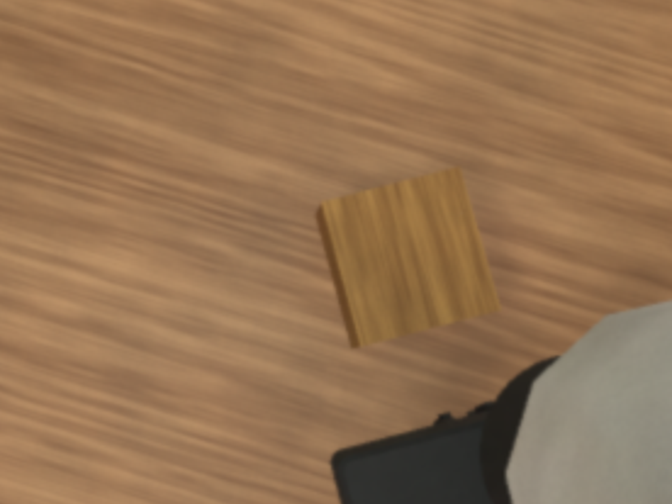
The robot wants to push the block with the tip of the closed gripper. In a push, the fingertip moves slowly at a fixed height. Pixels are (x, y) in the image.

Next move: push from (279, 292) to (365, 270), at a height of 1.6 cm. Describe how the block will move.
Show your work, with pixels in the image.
In the image, it goes mostly right.
The center of mass is at (403, 260).
The push's line passes through the center of mass.
Pushing right, through the center of mass, slides it with almost no turn.
Answer: It slides along with almost no turn.
